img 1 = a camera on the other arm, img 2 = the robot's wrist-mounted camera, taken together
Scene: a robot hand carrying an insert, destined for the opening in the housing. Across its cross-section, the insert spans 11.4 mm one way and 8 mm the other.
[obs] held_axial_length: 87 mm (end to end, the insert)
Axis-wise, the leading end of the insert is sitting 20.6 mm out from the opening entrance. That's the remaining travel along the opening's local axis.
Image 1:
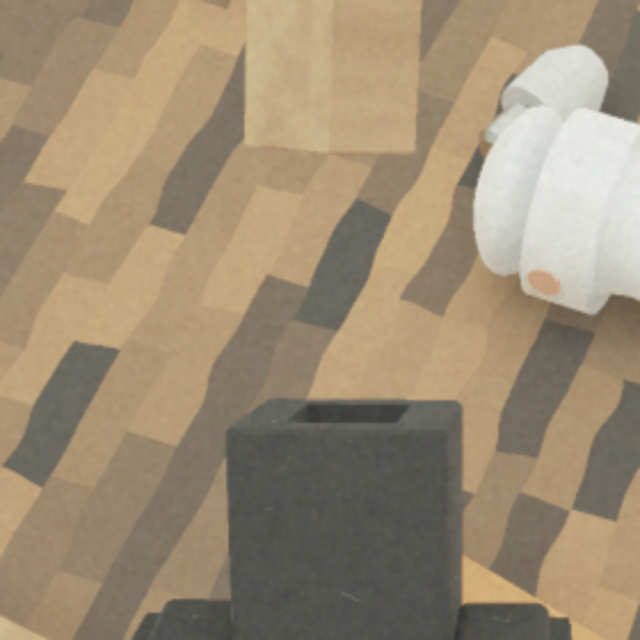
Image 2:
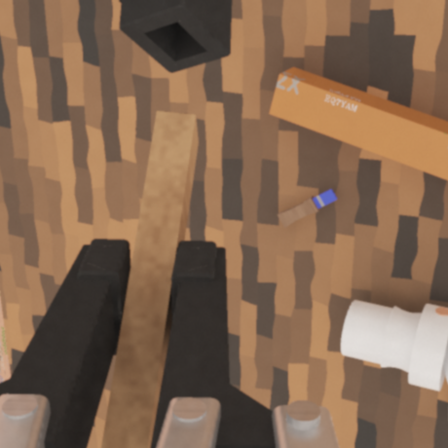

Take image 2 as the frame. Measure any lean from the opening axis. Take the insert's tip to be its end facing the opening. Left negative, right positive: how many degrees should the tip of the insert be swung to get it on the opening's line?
-5°
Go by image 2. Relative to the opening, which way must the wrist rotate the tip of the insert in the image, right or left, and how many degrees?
Left, 5 degrees
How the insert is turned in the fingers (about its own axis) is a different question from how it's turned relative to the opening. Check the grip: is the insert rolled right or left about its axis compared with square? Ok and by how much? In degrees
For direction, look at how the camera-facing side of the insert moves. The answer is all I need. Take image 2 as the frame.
0°
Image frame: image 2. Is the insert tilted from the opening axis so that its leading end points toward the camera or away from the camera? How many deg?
1° away
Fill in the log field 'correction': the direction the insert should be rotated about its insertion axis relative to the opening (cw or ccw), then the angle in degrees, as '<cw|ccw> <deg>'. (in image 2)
ccw 29
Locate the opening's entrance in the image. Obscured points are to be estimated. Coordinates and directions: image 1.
[350, 413]
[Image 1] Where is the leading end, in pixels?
[331, 150]
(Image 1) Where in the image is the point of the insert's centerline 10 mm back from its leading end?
[335, 17]
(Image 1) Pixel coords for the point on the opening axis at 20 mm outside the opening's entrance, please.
[345, 158]
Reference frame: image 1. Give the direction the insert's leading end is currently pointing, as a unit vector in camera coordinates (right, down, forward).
[-0.07, 0.95, 0.29]
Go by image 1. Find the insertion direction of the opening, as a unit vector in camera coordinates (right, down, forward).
[-0.01, 0.97, 0.23]
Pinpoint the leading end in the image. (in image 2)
[178, 126]
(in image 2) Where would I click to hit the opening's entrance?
[176, 42]
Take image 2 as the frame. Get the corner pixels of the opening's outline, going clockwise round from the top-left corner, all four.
[143, 33], [177, 21], [207, 51], [175, 61]
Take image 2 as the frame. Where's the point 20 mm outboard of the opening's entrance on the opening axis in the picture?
[171, 123]
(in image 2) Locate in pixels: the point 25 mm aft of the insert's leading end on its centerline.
[161, 234]
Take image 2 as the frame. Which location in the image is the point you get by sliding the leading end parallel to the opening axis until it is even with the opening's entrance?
[182, 43]
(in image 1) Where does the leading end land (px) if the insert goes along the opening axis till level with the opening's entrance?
[336, 411]
